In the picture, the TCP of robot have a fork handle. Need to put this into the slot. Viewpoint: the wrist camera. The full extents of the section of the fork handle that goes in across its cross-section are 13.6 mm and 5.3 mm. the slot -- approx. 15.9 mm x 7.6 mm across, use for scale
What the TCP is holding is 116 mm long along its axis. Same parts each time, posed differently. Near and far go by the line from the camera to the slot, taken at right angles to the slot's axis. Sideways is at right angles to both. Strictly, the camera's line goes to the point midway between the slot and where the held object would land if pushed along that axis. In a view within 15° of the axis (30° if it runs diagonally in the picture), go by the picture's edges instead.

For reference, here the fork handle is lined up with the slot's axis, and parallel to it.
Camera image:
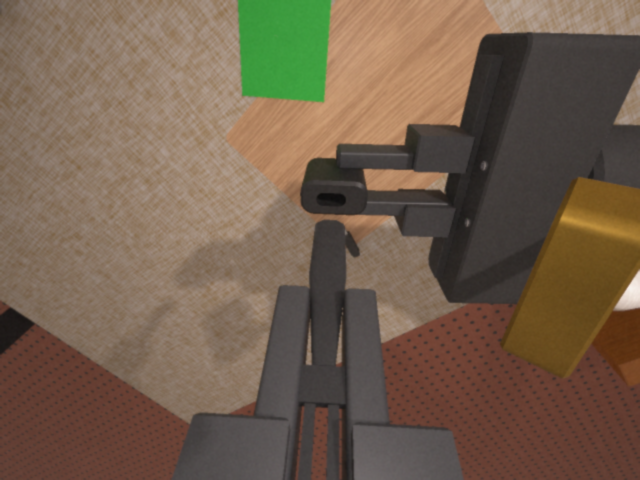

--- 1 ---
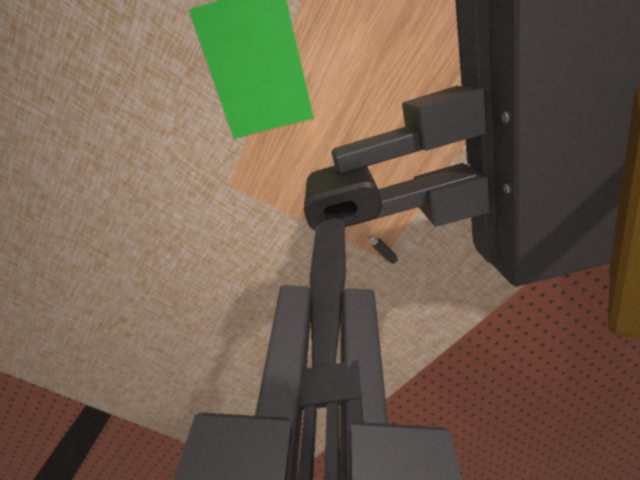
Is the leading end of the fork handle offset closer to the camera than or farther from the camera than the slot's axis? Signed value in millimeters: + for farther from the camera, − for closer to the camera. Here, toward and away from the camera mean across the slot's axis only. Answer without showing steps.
4.9
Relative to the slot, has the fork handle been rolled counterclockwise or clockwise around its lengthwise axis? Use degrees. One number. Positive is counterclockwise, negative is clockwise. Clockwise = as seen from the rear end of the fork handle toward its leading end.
1
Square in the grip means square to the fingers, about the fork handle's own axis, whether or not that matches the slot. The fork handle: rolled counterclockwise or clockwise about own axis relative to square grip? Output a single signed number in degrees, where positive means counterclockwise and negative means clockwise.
19

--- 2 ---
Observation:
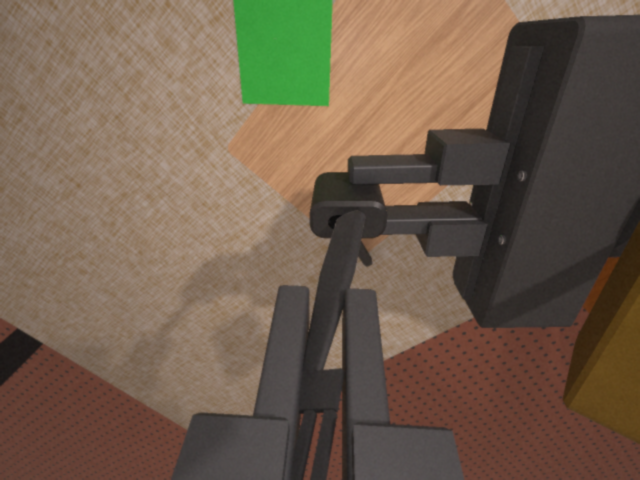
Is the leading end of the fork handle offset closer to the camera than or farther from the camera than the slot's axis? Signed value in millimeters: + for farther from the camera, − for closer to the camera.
-4.3
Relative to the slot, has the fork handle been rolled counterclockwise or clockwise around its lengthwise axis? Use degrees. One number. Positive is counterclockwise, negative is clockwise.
26
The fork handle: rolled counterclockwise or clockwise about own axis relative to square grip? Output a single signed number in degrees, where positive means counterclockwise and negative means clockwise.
29

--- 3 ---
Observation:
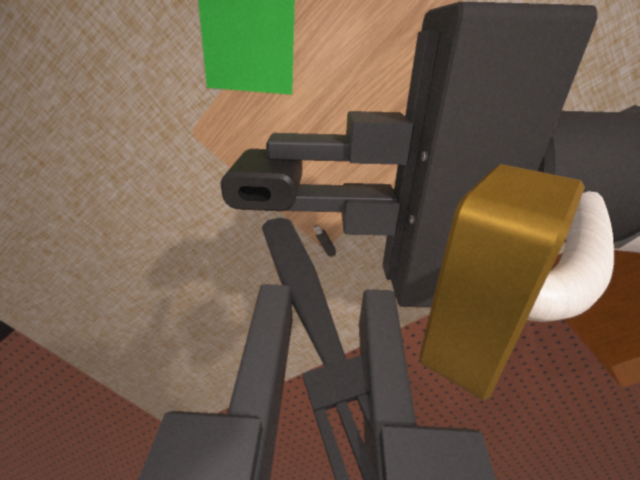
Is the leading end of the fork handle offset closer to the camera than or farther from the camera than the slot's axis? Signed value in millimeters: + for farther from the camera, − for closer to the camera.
1.8
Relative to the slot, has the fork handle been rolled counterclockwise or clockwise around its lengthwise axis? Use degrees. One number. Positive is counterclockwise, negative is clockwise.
3
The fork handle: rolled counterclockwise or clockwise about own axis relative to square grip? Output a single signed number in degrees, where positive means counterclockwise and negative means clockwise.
3

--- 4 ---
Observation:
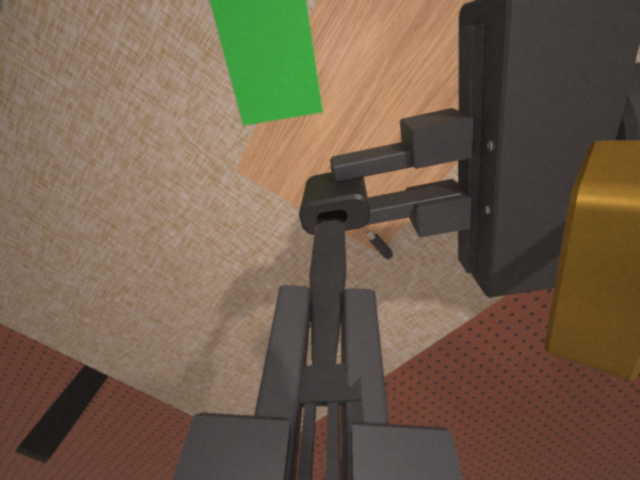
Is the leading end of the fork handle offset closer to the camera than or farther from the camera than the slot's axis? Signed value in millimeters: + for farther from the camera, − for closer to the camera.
-3.4
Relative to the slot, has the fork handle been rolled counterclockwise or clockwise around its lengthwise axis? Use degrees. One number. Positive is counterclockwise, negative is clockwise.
-4
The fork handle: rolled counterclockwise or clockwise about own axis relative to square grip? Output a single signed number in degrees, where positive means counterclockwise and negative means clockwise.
10

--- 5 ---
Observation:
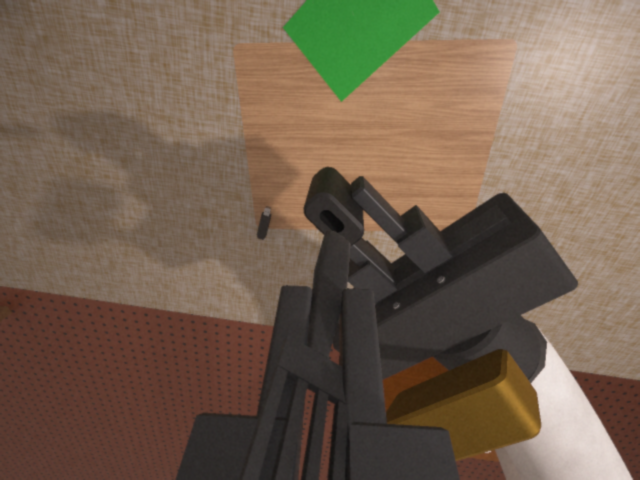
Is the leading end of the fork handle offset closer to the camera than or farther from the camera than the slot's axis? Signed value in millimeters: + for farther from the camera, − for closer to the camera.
-2.7
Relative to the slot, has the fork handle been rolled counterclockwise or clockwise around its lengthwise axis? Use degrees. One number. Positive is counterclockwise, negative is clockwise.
14
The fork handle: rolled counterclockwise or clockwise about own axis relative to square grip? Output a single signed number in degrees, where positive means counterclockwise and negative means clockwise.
-31

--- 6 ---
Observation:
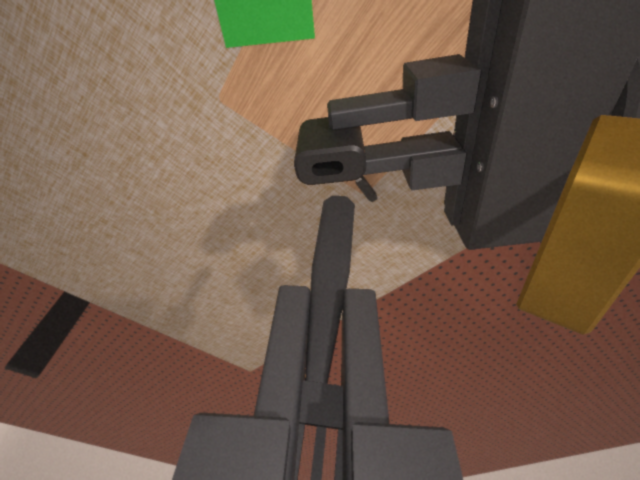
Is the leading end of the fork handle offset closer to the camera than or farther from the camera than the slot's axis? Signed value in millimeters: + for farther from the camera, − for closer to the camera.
-0.7
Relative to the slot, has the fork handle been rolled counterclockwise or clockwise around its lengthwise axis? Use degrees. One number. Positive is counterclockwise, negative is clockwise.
-9
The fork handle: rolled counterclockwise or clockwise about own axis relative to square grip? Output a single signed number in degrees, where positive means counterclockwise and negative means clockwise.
0
